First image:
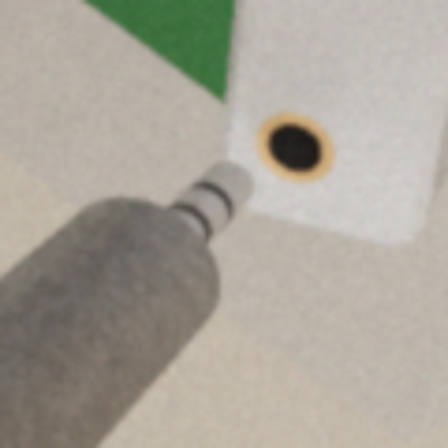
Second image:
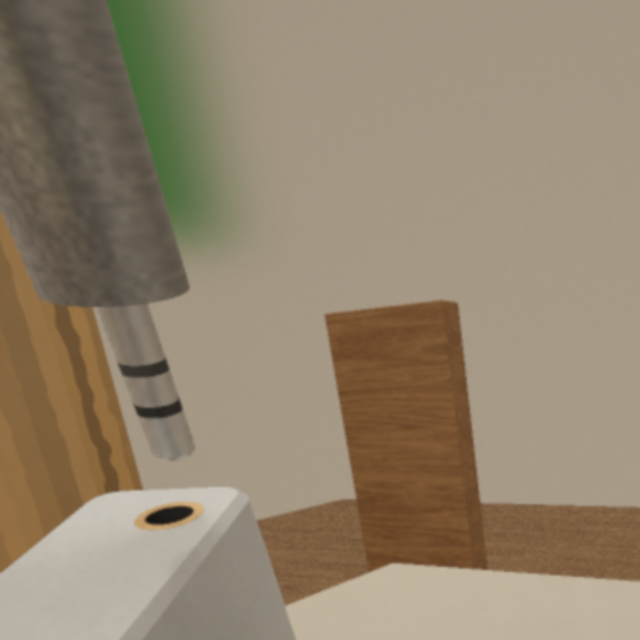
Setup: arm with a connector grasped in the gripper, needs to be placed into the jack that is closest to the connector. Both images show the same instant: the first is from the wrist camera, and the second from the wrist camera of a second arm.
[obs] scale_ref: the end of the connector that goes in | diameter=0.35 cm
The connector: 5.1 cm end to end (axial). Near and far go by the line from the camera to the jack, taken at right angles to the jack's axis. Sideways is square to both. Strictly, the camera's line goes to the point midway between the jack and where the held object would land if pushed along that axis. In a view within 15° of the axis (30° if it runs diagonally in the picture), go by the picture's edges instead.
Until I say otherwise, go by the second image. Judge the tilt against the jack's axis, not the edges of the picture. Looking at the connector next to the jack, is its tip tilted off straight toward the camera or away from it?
Its tip is tilted off away from the camera.
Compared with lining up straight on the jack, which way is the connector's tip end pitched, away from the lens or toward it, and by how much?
Away from the lens, 5°
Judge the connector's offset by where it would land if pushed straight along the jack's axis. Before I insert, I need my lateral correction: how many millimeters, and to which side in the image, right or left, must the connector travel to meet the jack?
2.3 mm, left
